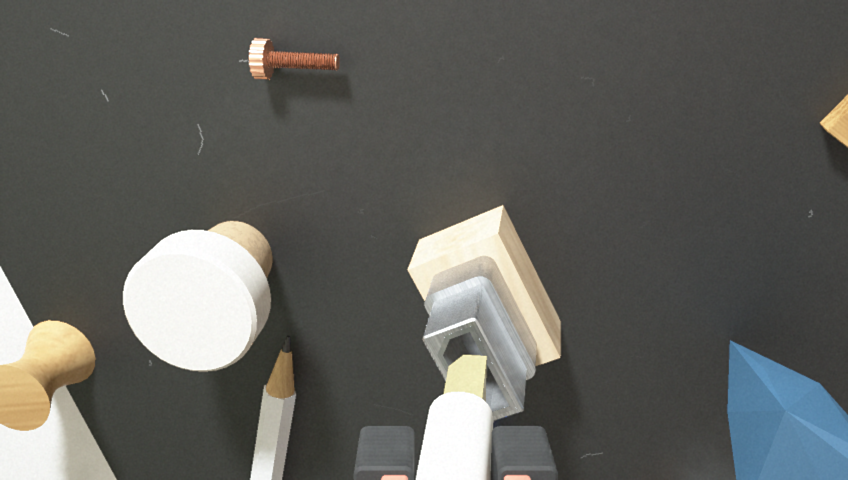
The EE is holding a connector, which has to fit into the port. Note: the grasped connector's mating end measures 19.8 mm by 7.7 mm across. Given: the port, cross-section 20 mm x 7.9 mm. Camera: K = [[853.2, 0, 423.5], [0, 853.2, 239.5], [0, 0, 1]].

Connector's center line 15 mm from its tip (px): (461, 441)
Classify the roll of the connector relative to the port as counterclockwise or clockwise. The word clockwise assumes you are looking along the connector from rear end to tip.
Clockwise
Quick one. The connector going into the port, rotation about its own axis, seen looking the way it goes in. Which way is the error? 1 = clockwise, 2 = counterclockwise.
1
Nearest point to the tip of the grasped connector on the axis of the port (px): (469, 398)
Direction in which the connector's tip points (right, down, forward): [0.12, -0.42, 0.90]
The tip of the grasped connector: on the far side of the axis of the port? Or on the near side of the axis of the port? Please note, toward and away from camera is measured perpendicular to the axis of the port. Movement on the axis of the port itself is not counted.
Near side
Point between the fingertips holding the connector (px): (452, 459)
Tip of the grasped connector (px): (467, 395)
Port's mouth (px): (473, 375)
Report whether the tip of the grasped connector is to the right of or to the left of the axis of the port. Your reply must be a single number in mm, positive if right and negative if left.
-0.5
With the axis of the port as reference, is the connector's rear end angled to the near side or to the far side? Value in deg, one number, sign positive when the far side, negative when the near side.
1
